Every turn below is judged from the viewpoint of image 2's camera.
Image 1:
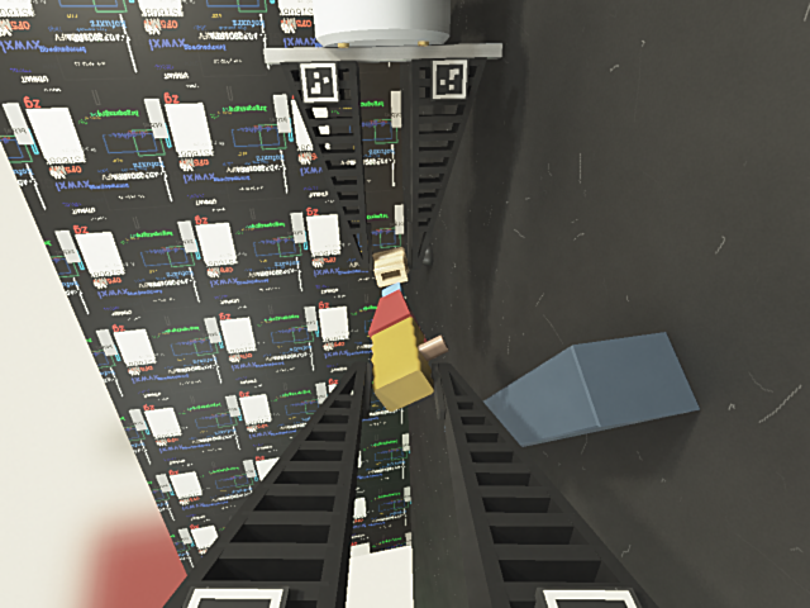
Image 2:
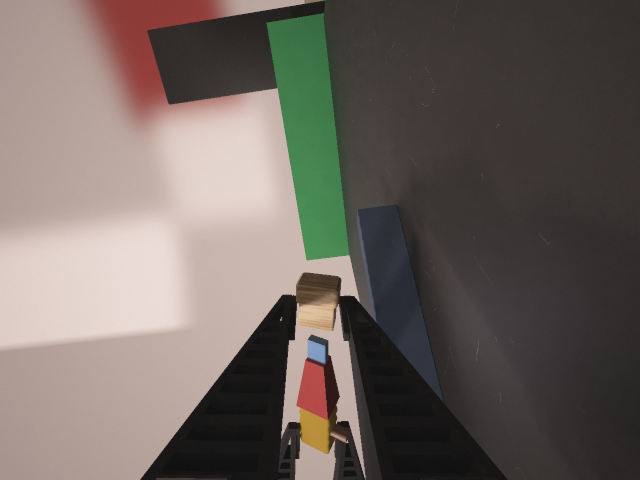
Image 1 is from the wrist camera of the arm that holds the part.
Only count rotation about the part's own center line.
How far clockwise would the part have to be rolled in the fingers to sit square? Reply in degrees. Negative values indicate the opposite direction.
-30
